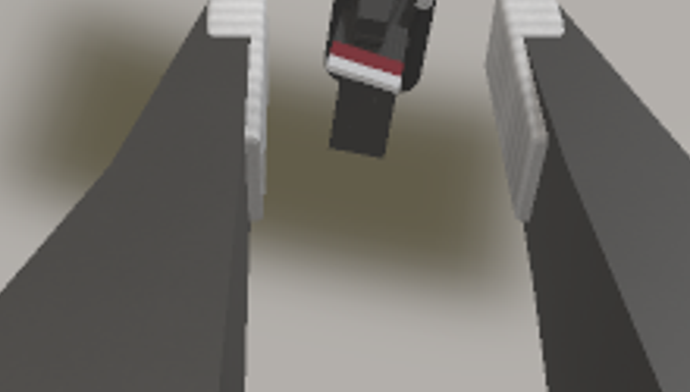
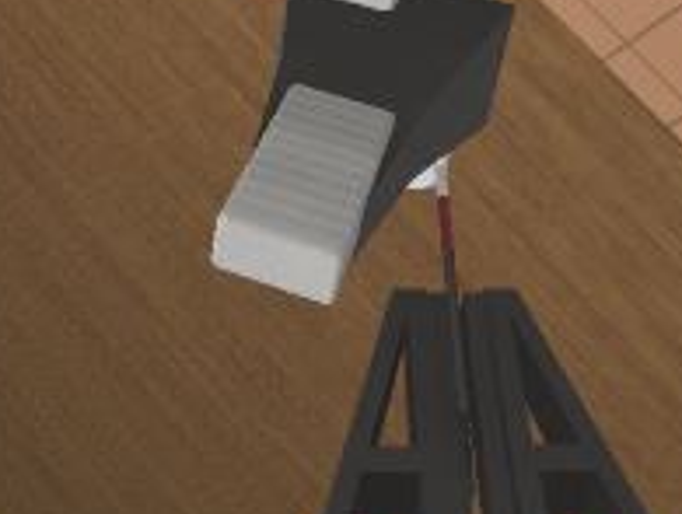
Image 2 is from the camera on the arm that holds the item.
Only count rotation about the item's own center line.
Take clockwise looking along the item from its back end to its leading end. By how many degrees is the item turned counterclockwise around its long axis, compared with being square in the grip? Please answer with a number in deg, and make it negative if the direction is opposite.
8
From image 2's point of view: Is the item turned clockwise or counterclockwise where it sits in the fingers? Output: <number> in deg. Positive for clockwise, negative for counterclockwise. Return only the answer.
-8
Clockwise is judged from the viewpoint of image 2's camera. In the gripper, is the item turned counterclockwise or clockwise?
counterclockwise
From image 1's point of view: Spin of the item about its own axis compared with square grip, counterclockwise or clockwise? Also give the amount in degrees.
clockwise, 8°
